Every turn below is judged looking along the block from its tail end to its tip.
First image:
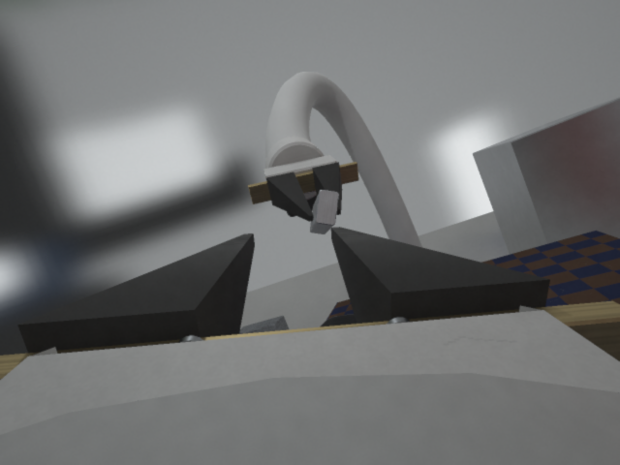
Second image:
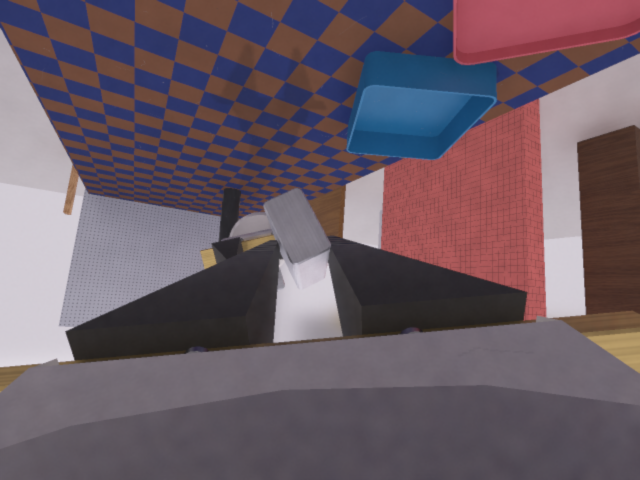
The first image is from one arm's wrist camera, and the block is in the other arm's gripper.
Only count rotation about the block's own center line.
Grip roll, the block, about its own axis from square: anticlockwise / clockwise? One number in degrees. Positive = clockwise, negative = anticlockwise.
-22
